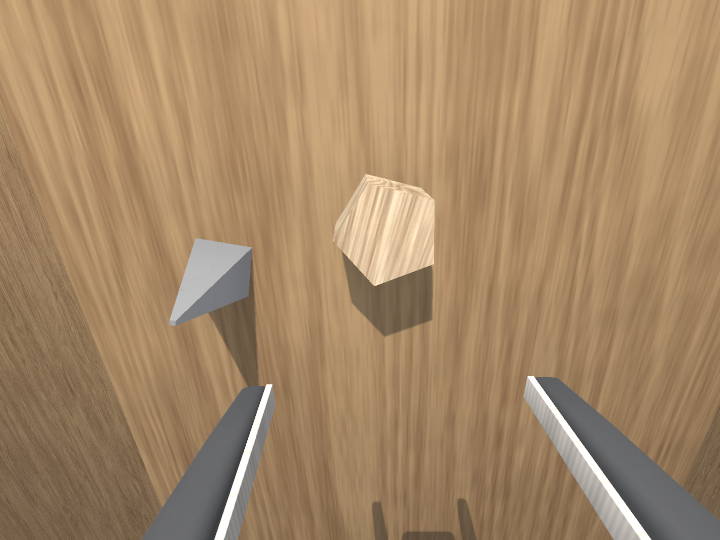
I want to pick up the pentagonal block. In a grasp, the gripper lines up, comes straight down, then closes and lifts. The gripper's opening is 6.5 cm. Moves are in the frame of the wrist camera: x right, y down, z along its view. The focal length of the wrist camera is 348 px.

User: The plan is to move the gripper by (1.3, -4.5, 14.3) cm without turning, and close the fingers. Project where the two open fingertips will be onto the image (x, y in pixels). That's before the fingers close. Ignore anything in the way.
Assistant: (346, 250) and (443, 247)

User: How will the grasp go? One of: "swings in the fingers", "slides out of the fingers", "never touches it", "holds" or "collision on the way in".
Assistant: holds

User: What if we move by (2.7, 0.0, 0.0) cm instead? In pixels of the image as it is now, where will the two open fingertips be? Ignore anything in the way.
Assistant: (377, 393) and (627, 385)

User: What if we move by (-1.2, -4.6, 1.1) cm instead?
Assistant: (243, 221) and (467, 215)

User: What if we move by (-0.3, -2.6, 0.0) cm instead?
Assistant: (261, 292) and (512, 284)
